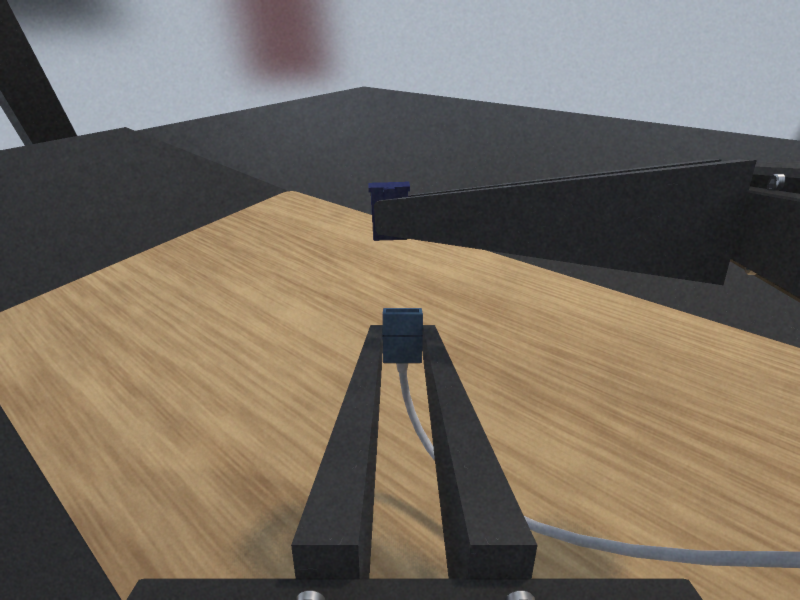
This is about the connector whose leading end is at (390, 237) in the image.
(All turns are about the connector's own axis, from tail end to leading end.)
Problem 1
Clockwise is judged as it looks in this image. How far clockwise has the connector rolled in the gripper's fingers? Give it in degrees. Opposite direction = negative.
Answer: -26

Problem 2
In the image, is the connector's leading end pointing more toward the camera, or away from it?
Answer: away

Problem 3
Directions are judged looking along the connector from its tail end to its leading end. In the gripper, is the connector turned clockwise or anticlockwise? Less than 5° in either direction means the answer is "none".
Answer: anticlockwise

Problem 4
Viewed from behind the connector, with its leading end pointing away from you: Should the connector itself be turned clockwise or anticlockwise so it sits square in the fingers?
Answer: clockwise
